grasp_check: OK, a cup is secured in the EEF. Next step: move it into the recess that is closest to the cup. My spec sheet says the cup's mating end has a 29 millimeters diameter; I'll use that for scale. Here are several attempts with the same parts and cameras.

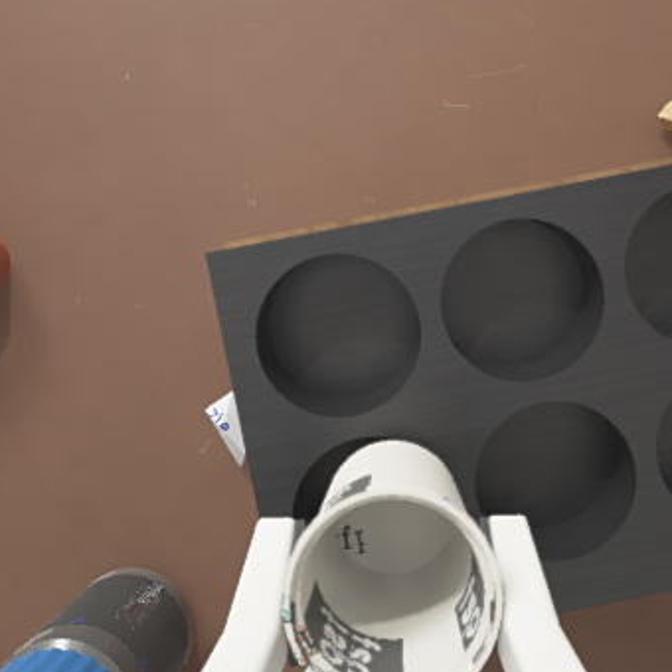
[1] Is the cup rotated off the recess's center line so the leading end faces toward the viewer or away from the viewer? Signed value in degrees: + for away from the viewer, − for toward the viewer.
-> 5
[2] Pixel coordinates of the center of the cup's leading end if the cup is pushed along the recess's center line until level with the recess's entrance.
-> (393, 498)

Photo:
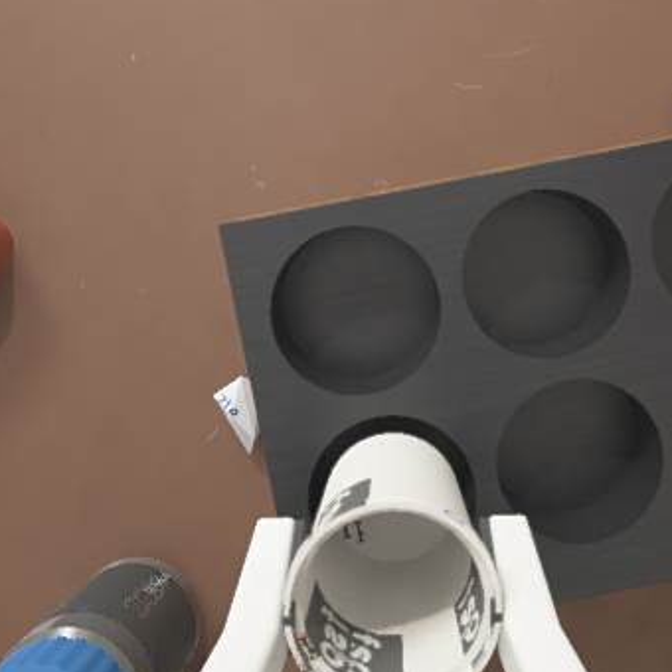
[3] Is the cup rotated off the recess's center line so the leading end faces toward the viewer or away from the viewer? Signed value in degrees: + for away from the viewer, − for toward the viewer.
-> 0
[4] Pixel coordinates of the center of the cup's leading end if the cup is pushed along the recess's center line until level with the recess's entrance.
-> (392, 498)

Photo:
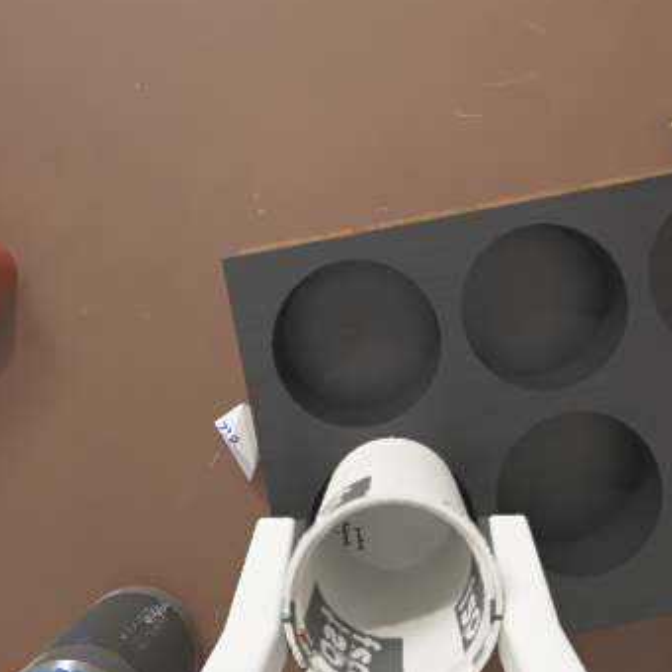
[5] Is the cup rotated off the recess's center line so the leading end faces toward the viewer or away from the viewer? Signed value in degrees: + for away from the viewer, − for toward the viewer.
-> 2
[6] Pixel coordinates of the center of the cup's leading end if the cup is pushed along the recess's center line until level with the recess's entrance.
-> (392, 503)

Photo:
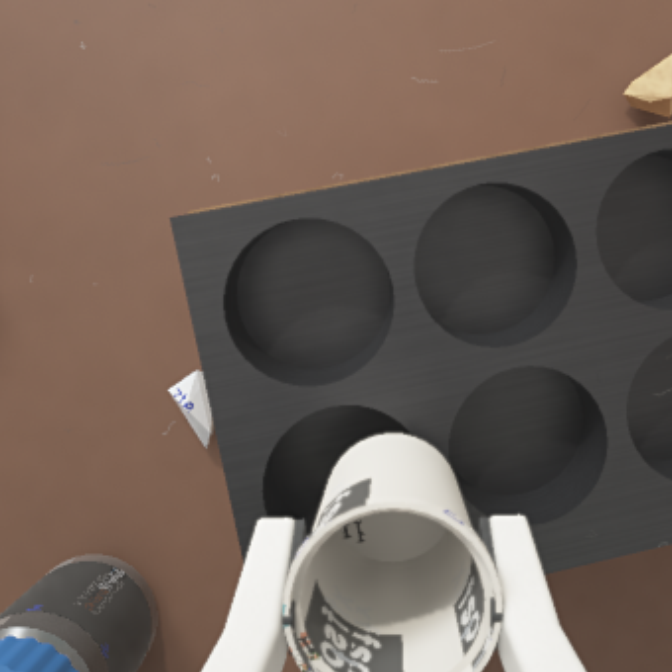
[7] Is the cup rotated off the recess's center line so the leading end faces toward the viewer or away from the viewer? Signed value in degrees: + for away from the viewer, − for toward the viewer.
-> 1
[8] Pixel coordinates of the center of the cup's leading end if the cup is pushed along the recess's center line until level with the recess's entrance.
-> (391, 492)

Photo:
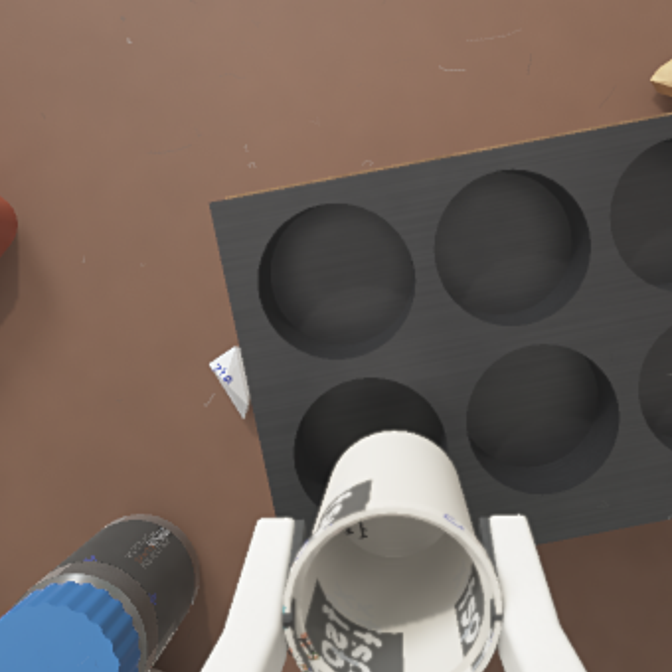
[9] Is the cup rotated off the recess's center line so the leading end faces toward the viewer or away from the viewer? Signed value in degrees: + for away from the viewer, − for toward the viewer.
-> 0
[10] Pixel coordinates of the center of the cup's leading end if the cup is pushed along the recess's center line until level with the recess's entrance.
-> (394, 469)

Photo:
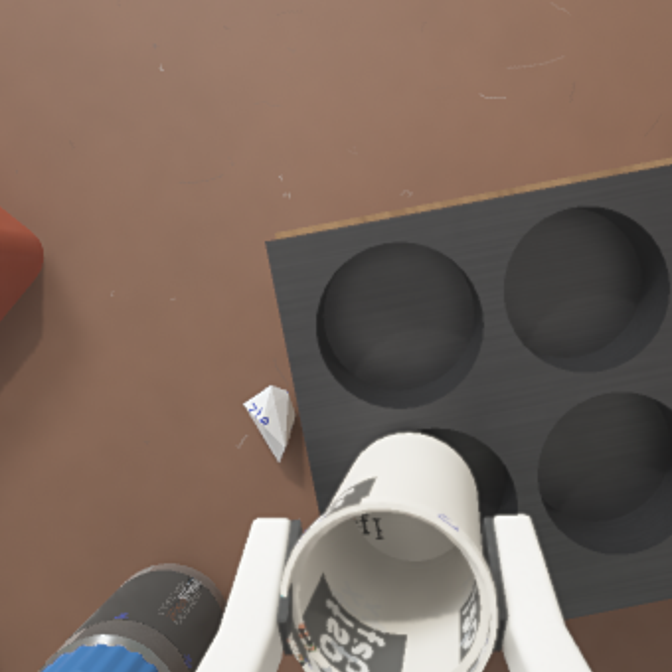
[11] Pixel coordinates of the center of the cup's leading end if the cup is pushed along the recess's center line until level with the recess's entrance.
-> (410, 493)
